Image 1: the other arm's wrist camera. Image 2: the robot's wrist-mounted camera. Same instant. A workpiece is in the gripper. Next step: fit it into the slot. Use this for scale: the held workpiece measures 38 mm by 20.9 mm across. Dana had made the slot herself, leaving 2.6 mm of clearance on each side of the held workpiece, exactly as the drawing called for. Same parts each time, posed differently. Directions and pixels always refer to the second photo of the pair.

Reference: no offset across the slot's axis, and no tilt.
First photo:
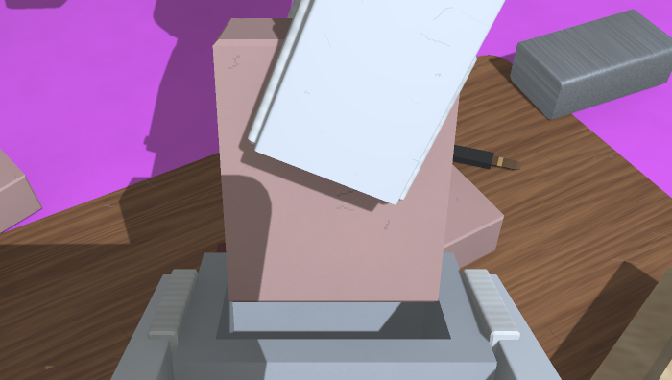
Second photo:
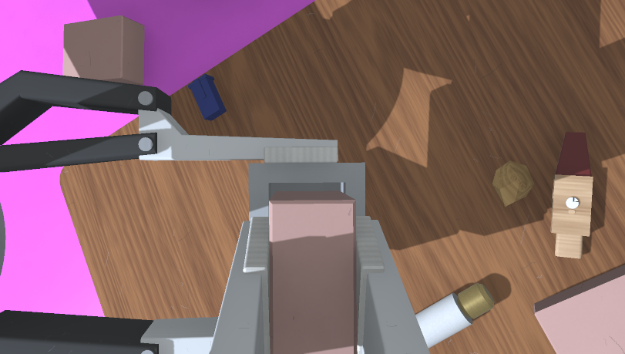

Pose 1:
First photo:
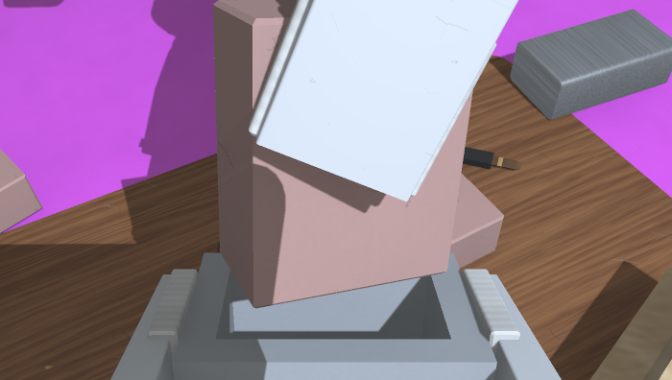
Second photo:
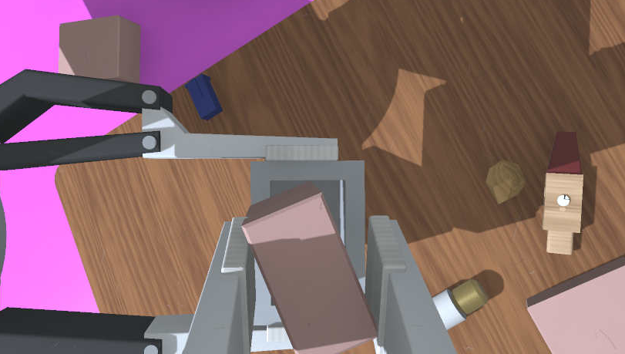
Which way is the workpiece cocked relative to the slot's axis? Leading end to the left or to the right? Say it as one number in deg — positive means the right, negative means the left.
-1
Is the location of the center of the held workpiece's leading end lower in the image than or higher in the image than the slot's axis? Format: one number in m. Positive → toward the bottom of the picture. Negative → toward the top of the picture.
-0.0001
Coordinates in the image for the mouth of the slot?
(308, 242)

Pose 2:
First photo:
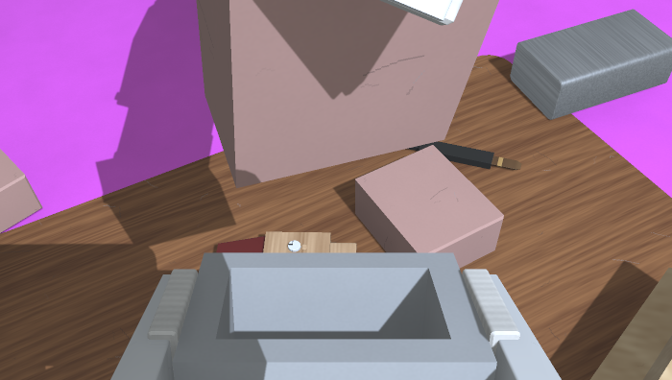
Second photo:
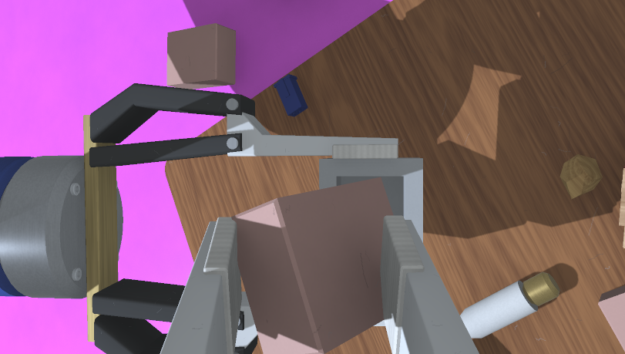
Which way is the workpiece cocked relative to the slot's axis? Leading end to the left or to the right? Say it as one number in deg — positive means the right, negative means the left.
+32
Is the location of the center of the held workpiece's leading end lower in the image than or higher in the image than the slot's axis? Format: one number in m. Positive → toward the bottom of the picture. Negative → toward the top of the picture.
-0.0019
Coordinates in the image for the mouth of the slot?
(370, 232)

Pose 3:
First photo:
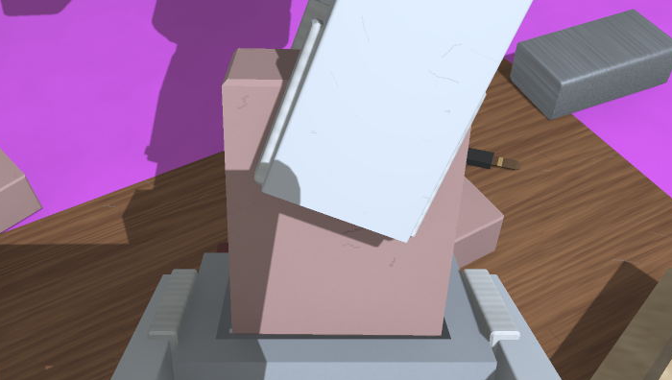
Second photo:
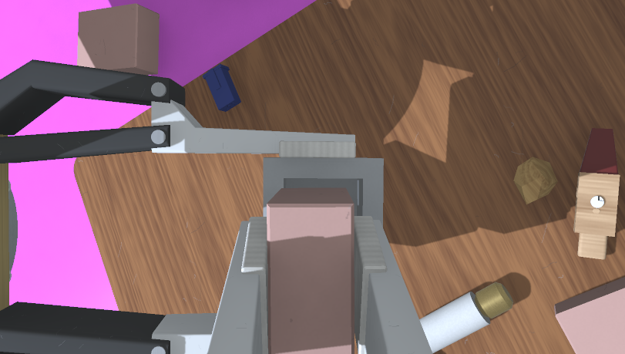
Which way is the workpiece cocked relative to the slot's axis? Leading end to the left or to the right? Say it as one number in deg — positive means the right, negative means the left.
+2
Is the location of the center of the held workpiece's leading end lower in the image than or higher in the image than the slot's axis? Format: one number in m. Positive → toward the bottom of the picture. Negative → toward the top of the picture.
+0.0004
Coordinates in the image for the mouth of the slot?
(322, 243)

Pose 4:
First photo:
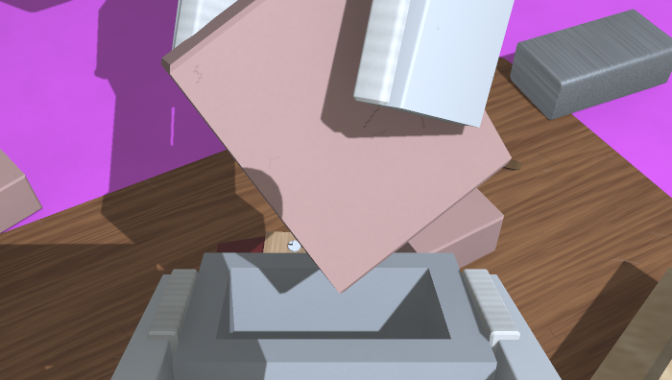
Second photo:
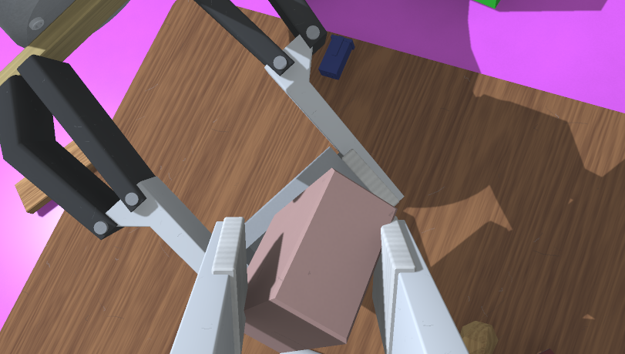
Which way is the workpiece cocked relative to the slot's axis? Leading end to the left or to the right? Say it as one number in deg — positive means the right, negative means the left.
-23
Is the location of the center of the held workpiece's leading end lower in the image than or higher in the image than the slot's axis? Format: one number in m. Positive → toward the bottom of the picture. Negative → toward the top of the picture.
+0.0090
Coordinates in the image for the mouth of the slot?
(308, 242)

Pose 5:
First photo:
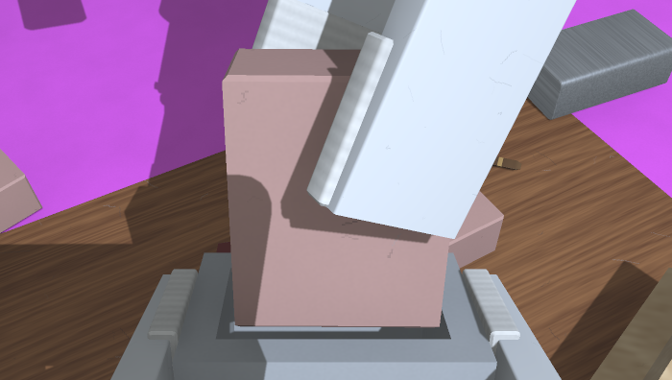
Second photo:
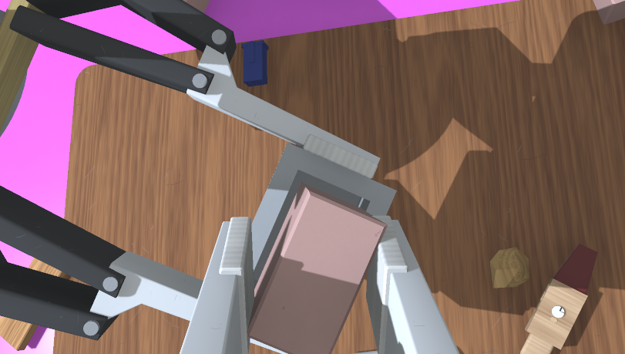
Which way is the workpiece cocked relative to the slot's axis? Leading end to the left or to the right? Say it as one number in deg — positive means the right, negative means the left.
0
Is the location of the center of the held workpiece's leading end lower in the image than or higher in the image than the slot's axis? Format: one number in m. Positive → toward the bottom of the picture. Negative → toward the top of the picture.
+0.0007
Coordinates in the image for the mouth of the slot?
(308, 245)
